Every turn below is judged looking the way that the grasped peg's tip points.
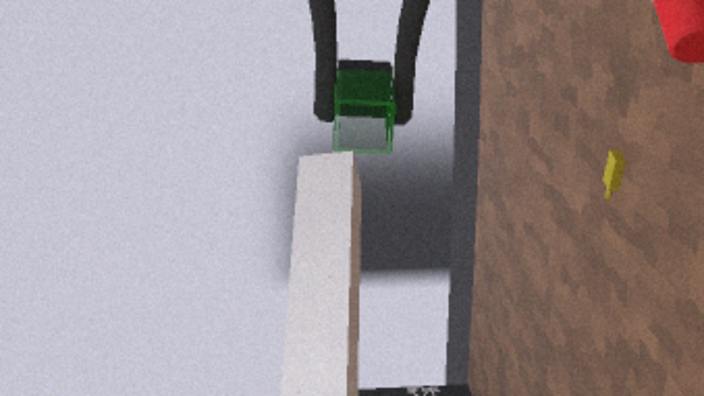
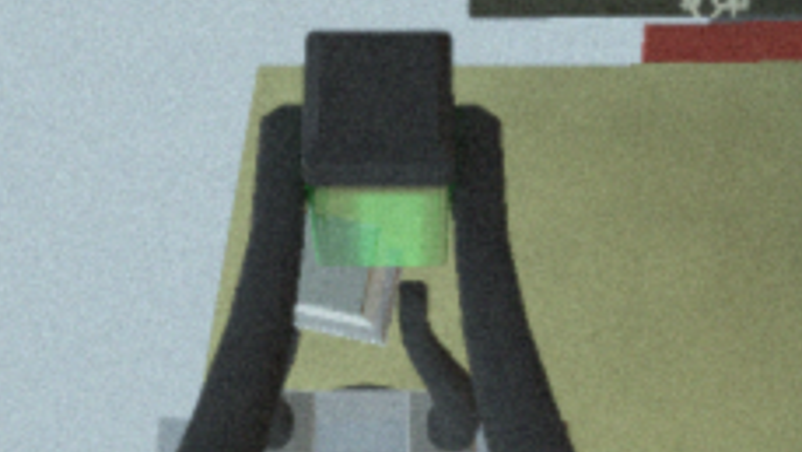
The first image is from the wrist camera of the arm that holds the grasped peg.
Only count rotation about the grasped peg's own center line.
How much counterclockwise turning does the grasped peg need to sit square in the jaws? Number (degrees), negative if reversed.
-12

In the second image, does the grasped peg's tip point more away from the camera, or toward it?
Toward

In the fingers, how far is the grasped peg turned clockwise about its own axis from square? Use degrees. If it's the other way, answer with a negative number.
-12
